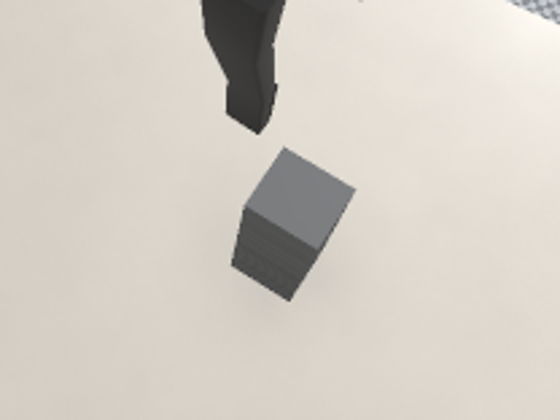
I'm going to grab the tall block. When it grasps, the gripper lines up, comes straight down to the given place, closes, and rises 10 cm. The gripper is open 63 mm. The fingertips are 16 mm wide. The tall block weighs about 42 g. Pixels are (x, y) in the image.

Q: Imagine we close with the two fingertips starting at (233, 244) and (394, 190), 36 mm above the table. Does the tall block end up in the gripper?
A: Yes
